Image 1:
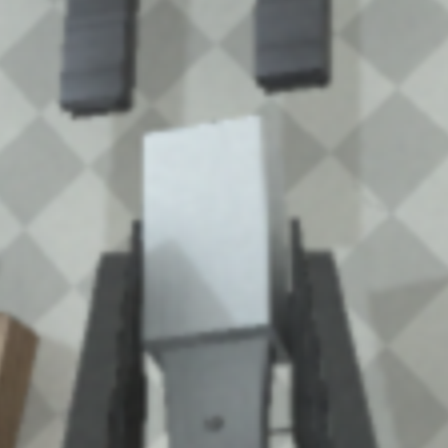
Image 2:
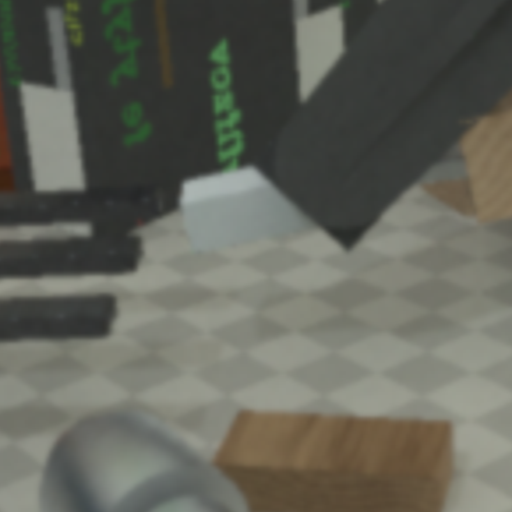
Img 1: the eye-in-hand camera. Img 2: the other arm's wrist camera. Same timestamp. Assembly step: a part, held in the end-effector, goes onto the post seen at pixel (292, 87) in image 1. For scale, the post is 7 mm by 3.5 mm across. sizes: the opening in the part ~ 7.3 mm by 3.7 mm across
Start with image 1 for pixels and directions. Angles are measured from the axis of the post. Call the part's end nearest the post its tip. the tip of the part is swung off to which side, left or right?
left

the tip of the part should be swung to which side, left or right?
right

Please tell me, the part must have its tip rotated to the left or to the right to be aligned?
To the right.

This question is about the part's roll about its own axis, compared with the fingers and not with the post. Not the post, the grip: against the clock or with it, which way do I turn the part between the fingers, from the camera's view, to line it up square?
with

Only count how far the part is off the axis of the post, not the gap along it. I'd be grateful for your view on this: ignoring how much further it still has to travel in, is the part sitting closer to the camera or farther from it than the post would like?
farther

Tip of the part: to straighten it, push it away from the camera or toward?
Toward

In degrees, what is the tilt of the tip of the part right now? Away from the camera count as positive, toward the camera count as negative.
+10°

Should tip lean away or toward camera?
toward

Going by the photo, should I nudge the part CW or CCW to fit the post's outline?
Nudge it 4° CCW.

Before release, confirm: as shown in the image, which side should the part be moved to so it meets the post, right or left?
Right

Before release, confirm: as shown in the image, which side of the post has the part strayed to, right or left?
Left

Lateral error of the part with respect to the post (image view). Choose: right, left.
Left
